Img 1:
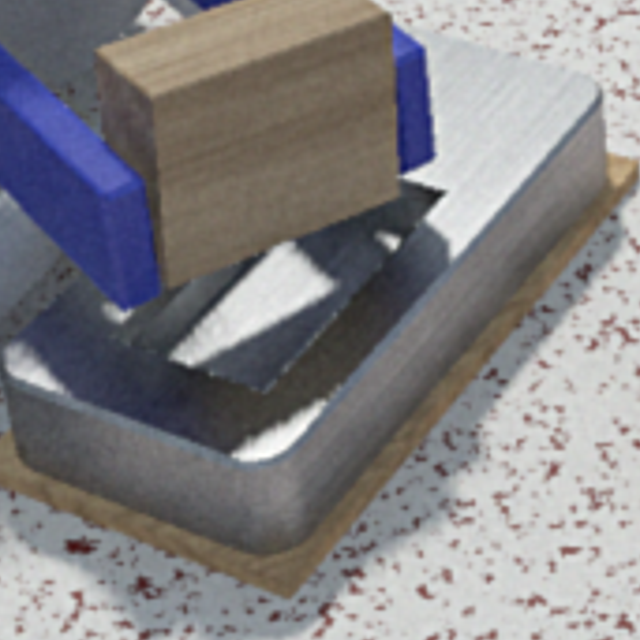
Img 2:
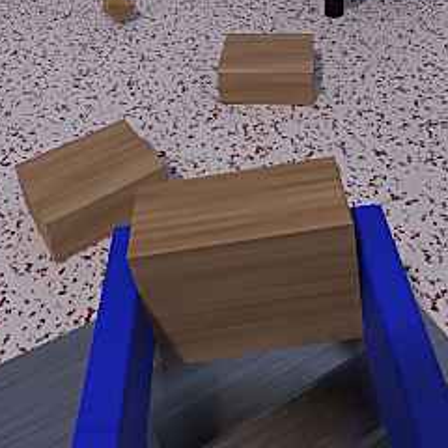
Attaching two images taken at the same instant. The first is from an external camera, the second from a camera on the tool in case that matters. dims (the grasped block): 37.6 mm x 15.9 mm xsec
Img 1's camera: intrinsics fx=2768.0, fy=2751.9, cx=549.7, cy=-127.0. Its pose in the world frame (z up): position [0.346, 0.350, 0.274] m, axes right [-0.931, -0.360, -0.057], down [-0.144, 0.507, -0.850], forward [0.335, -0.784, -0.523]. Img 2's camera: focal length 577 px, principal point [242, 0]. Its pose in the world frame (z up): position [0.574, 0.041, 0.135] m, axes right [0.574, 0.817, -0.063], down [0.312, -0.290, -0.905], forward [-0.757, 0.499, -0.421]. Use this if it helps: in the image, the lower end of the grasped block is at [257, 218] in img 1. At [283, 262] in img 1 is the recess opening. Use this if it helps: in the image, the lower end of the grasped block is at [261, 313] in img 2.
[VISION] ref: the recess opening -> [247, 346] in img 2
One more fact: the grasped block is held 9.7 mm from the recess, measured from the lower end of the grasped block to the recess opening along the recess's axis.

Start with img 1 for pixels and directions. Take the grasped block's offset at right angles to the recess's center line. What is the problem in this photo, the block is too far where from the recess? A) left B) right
A
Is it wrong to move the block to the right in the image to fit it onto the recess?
No
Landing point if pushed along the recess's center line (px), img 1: [264, 271]
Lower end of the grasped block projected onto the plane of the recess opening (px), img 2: [263, 345]
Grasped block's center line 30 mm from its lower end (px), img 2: [237, 205]
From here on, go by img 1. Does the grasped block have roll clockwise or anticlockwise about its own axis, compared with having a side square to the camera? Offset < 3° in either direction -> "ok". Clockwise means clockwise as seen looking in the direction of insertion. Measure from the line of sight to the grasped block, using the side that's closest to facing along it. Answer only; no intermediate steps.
Anticlockwise
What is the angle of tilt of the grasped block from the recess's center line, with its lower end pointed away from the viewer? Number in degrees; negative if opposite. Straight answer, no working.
-4
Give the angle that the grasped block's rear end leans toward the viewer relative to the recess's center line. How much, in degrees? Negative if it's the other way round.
-4
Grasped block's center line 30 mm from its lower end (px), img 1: [245, 35]
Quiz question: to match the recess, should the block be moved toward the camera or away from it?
Away from it
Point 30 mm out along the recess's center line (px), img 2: [238, 240]
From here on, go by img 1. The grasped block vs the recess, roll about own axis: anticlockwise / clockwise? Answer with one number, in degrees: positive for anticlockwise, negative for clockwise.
-24
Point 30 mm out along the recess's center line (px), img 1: [260, 94]
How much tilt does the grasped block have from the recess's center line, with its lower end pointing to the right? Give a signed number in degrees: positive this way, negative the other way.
-4
